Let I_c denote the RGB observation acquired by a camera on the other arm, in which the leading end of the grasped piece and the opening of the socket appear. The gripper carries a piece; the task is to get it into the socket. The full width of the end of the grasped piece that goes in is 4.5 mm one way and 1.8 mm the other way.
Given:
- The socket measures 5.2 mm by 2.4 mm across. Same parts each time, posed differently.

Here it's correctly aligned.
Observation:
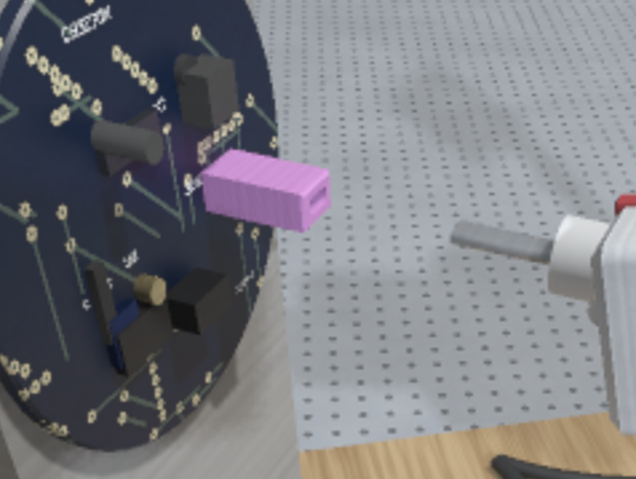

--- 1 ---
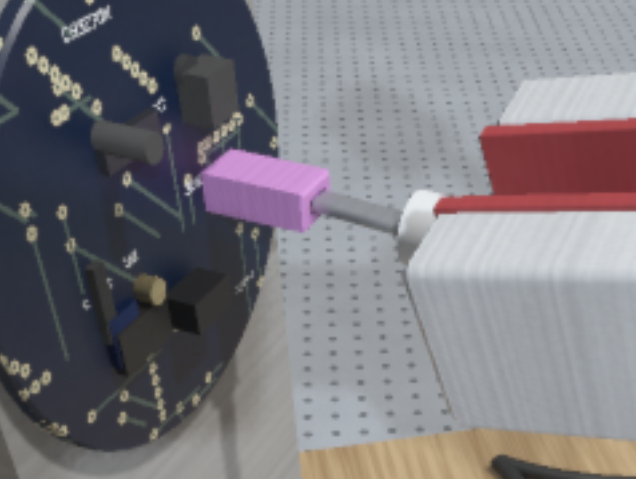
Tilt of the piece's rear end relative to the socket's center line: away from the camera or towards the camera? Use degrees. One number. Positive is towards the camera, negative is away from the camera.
2.7

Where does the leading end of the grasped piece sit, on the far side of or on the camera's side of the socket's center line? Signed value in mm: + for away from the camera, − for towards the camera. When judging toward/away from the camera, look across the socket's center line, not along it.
-0.1

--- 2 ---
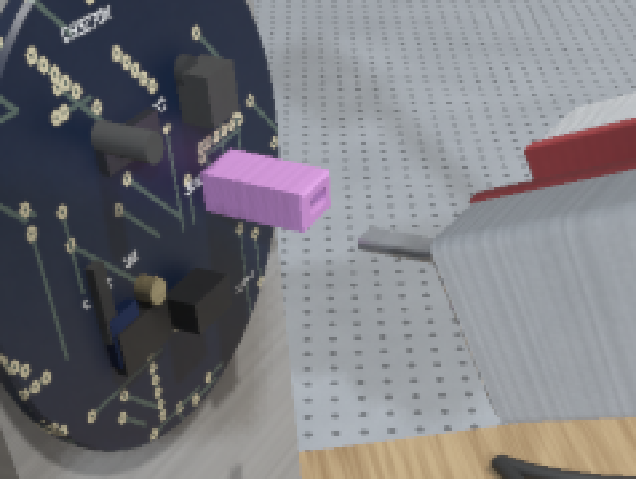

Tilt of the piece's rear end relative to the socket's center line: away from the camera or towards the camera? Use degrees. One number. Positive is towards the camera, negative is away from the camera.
8.7

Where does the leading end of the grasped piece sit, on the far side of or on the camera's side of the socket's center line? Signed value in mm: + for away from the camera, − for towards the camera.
2.1
